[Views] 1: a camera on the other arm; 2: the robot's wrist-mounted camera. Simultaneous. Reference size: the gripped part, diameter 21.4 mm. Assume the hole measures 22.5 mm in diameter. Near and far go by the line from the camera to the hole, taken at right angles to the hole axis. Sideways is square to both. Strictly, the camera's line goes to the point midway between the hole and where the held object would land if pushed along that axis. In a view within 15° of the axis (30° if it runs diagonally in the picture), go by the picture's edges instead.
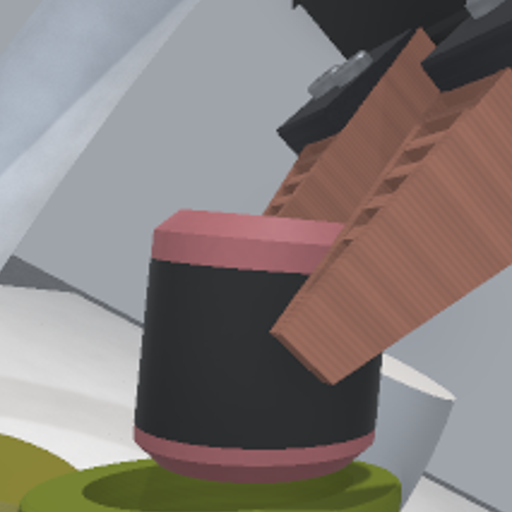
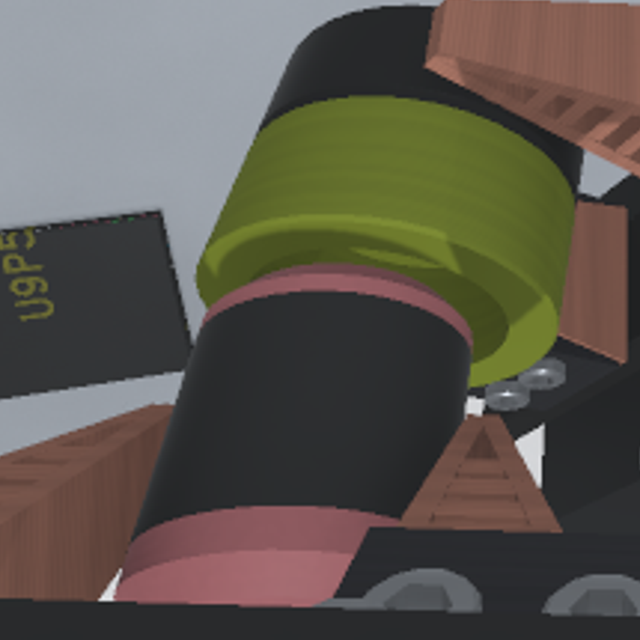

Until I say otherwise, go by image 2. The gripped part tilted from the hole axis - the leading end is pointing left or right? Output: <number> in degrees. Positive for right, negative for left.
-5
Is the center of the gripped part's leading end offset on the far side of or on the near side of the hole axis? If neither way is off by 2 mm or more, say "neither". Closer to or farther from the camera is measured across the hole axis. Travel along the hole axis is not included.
Near side
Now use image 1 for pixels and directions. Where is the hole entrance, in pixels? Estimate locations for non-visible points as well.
(225, 482)
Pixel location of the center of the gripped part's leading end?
(257, 455)
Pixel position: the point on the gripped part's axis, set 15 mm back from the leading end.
(272, 296)
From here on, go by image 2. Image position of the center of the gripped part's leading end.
(345, 316)
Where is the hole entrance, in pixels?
(379, 316)
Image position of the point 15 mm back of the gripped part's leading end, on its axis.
(303, 514)
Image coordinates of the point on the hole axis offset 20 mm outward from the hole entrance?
(303, 580)
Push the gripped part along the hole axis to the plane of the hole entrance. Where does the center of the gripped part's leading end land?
(351, 296)
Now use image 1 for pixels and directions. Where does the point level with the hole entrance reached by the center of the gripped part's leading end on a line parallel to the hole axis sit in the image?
(255, 475)
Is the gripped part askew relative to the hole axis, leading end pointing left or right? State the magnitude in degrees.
2° left
